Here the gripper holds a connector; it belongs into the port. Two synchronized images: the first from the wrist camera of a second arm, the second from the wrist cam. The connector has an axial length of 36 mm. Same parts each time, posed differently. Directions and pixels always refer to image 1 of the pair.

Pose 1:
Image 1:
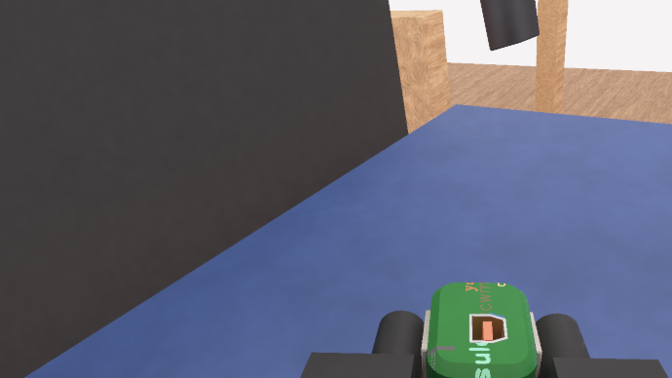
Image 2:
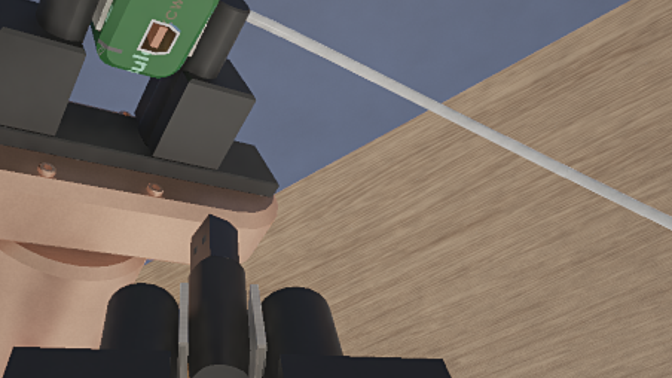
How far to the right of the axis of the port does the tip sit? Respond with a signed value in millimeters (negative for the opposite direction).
0
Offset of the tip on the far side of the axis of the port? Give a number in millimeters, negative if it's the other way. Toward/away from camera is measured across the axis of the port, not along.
-3
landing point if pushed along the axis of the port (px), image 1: (489, 338)

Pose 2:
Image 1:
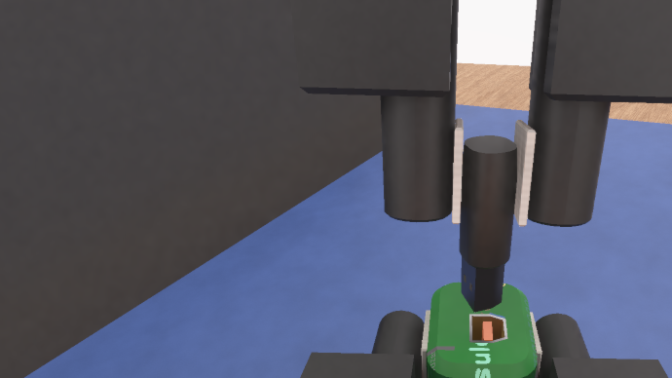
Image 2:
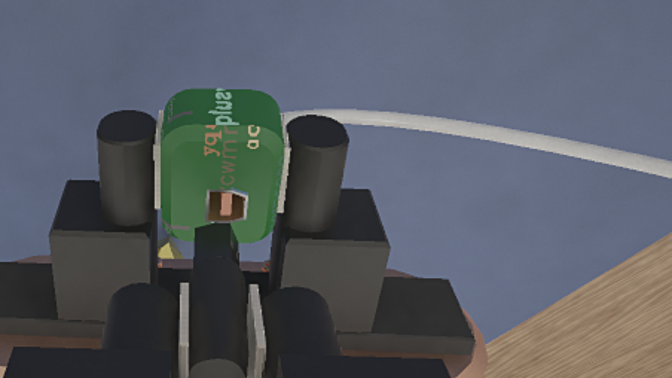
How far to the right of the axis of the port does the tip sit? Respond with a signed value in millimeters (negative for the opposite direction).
-2
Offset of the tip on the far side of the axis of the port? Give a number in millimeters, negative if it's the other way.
0
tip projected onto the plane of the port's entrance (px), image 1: (480, 328)

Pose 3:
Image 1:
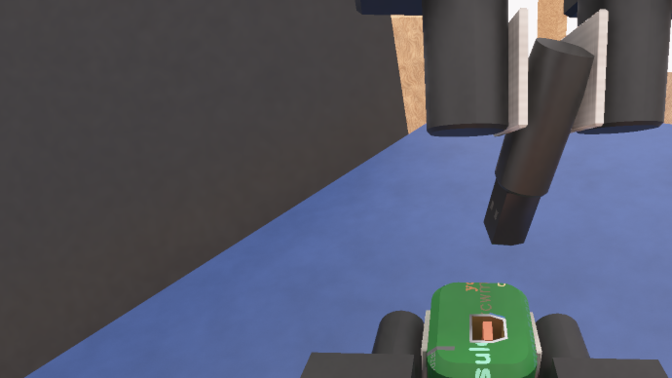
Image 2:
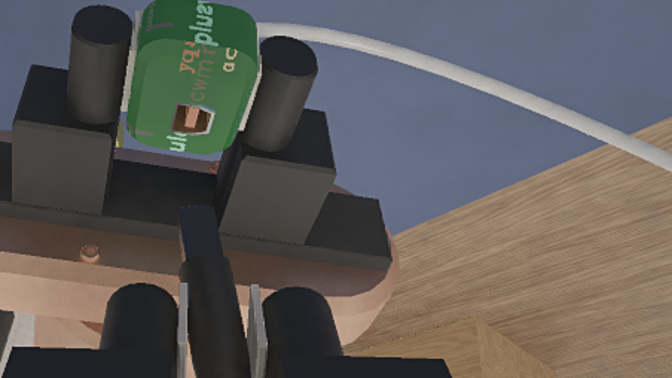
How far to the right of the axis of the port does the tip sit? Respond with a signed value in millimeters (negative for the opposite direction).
2
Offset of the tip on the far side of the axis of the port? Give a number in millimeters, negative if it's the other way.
1
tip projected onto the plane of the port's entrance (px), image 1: (495, 326)
